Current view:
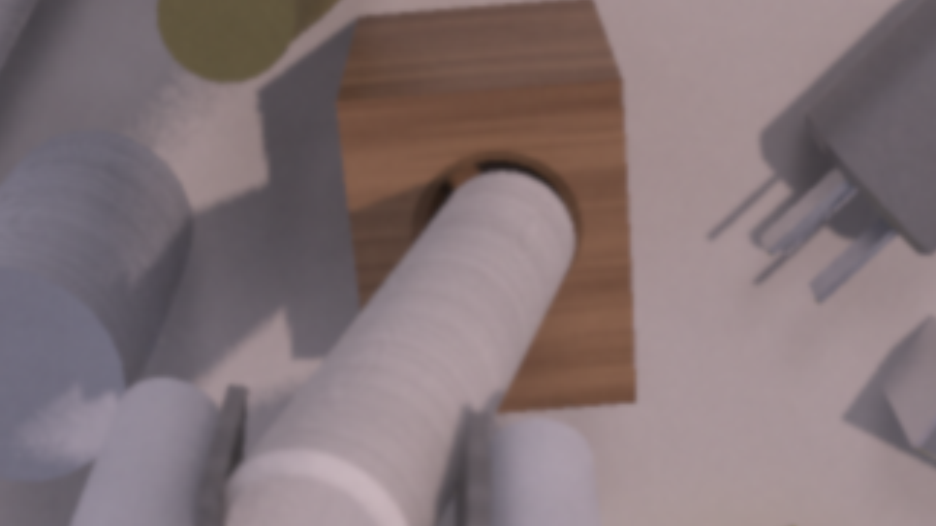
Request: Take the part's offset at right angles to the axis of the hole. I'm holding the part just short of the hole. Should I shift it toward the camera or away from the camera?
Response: I should shift it away from the camera.
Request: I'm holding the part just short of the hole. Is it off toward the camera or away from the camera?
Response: It's off toward the camera.
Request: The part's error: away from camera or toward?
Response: Toward the camera.
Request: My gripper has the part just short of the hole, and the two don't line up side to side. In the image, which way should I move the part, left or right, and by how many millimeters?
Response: Left, 1.7 mm
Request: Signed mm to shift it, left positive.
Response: 1.7 mm
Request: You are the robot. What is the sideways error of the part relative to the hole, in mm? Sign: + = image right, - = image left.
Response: +1.7 mm
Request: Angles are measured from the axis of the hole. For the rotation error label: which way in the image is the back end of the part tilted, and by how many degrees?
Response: Left, 14°
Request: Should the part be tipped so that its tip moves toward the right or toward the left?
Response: Its tip should move toward the left.
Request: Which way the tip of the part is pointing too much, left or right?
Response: It points too much to the right.
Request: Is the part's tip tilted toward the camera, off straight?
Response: No.
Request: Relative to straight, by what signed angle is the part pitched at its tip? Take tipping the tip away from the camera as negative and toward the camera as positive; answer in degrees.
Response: -3°
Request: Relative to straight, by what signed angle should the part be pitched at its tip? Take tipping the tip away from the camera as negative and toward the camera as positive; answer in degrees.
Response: +3°
